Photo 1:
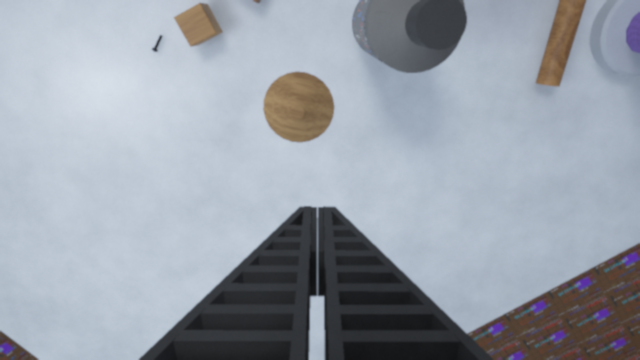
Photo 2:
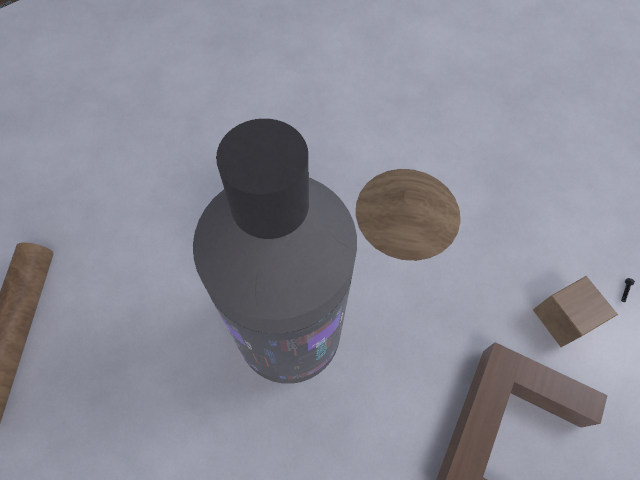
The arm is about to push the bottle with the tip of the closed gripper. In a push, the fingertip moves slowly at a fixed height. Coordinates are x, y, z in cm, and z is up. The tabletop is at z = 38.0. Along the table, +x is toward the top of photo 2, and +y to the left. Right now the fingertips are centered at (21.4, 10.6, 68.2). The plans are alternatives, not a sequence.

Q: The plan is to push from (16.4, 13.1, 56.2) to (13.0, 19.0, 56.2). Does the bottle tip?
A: Yes.

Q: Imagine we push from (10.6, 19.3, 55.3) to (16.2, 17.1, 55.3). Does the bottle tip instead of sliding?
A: Yes
